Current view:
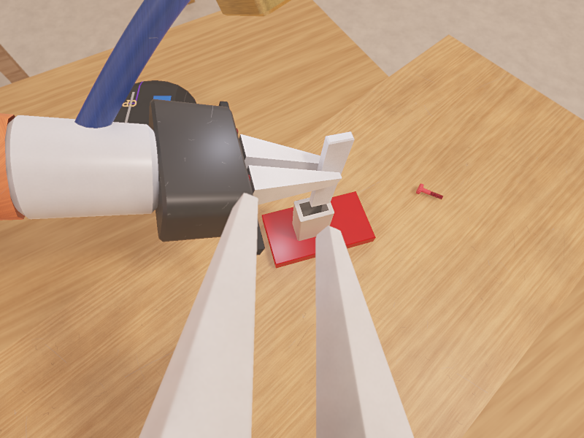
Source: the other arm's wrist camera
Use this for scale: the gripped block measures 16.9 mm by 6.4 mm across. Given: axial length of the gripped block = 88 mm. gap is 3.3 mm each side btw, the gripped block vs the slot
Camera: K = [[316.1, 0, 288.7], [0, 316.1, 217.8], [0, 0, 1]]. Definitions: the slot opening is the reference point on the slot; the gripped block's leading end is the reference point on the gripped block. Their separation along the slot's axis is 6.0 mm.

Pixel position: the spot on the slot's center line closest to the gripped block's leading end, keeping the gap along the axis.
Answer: [314, 204]
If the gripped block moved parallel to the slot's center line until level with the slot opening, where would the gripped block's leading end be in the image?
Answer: [318, 205]
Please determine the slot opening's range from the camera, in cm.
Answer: 28.0 cm
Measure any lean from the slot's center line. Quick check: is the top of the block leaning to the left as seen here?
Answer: No.
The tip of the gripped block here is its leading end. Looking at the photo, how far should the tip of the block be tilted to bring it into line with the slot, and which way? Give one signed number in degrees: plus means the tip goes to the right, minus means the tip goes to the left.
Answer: 2°
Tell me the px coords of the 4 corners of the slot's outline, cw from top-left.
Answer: [299, 204], [324, 197], [329, 210], [303, 216]
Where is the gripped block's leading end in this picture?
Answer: [319, 202]
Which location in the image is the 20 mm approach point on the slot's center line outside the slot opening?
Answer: [316, 196]
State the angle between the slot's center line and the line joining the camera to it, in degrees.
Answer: 27 deg
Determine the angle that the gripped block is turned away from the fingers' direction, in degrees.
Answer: 70 deg
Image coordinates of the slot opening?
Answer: [314, 207]
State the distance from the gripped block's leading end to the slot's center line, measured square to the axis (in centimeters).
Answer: 0.46 cm
